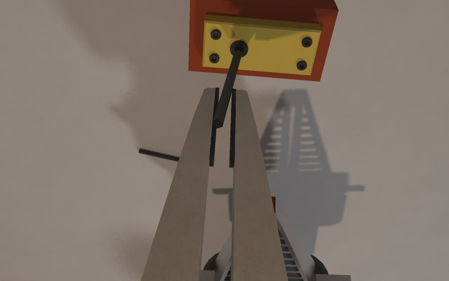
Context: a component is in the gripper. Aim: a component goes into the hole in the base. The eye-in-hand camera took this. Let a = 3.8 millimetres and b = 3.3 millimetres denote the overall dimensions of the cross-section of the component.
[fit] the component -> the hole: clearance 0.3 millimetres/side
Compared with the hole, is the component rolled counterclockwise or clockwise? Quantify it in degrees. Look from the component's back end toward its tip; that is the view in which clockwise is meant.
Can't tell exactly from this view: somewhere between 26° clockwise and 5° counterclockwise. A closer look or another angle would help.
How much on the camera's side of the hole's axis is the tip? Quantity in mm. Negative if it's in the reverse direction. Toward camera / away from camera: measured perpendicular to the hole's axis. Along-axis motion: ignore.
0.4
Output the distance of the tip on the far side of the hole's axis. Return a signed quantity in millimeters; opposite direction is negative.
-0.4
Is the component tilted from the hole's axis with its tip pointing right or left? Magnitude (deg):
right, 6°
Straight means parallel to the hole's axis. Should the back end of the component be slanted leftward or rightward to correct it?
It should be slanted rightward.
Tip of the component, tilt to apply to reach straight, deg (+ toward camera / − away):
5°
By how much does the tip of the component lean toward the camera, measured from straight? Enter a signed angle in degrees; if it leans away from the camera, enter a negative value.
-5°
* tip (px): (238, 53)
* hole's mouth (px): (239, 49)
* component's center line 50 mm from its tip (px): (221, 109)
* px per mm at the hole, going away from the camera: 2.0
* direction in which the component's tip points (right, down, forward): [0.15, -0.57, 0.81]
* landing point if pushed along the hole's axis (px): (238, 49)
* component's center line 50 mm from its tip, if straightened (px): (237, 120)
